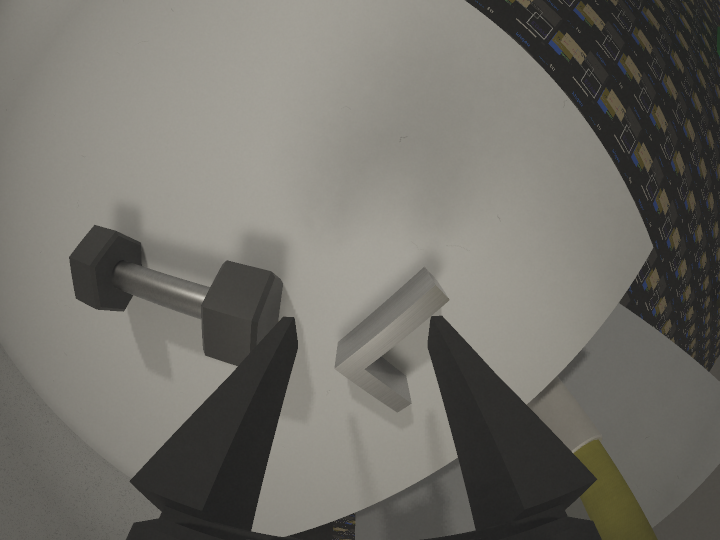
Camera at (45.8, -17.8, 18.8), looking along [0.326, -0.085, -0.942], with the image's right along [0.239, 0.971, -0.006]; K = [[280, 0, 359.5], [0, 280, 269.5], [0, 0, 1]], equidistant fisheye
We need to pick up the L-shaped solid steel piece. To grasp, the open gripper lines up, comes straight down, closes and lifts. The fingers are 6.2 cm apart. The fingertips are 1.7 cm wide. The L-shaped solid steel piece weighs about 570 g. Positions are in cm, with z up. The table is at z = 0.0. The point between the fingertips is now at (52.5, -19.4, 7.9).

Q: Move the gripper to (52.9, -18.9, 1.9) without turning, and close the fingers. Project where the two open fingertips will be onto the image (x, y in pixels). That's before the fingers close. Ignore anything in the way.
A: (324, 286) and (418, 285)

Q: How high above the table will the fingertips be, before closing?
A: 1.9 cm

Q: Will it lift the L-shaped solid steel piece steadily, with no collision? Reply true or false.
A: false

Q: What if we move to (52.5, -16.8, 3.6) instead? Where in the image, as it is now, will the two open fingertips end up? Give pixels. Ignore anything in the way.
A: (352, 284) and (454, 283)

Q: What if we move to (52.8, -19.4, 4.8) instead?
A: (309, 306) and (418, 306)

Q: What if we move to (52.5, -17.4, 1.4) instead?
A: (345, 273) and (437, 272)

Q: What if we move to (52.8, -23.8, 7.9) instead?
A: (224, 347) and (340, 353)

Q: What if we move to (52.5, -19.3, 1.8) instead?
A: (317, 282) and (411, 281)

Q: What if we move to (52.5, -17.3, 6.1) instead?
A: (341, 305) and (459, 303)

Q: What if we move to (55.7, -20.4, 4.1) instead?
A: (310, 343) and (407, 343)
